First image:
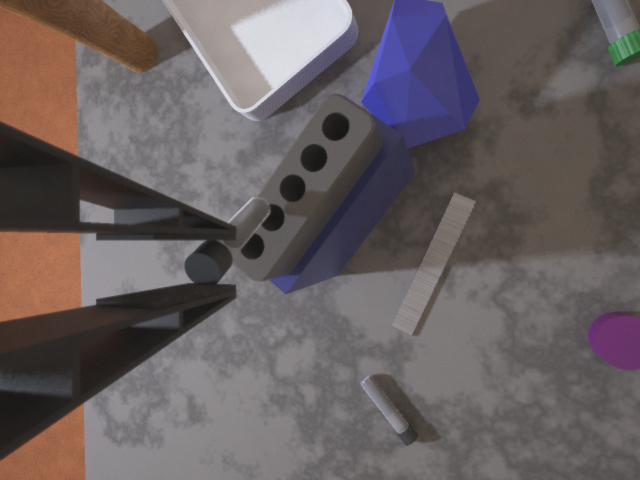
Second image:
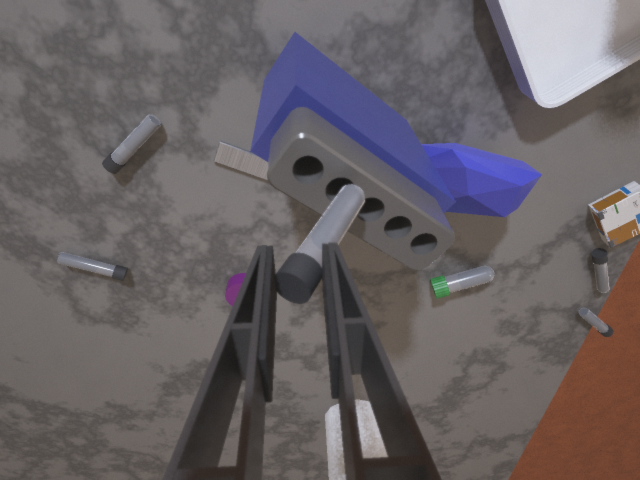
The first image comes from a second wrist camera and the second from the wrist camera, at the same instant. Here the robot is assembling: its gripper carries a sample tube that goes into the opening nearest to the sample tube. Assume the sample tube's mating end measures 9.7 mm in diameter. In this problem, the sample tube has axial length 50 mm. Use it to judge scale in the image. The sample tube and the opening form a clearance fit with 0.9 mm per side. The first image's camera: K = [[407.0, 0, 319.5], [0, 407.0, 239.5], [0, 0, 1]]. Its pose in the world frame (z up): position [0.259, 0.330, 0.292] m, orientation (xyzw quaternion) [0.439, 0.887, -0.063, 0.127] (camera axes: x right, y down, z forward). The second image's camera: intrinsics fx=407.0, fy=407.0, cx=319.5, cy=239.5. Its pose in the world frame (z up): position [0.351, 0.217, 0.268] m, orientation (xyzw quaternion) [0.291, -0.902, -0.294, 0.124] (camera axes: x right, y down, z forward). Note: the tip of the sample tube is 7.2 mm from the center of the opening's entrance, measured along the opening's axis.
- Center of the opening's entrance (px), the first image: [271, 217]
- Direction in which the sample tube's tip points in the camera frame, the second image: [0.40, -0.59, 0.70]
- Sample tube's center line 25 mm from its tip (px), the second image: [326, 235]
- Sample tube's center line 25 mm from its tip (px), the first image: [235, 233]

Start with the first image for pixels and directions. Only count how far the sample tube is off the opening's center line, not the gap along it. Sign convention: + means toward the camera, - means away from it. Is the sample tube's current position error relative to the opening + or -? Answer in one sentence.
The error is -.
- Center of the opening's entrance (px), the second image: [340, 190]
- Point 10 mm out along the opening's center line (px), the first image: [262, 216]
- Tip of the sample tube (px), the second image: [353, 195]

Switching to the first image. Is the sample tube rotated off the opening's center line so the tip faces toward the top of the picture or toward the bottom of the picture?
Up
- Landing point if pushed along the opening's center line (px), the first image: [267, 208]
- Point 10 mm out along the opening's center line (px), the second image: [342, 204]

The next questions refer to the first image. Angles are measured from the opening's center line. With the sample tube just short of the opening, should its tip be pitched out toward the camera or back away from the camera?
Out toward the camera

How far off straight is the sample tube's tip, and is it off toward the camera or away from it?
7°, away from the camera
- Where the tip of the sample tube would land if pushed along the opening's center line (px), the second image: [351, 185]
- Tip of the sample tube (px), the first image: [259, 206]
